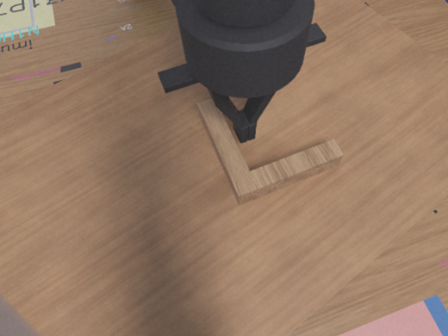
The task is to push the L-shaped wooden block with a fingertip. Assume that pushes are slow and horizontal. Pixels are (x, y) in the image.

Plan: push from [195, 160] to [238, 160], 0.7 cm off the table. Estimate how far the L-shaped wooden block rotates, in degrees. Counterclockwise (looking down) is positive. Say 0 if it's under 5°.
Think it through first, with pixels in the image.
In the image, it goes mostly right.
The center of mass is at [256, 157].
The push's line passes through the center of mass.
Pushing right, through the center of mass, slides it with almost no turn.
Answer: 0
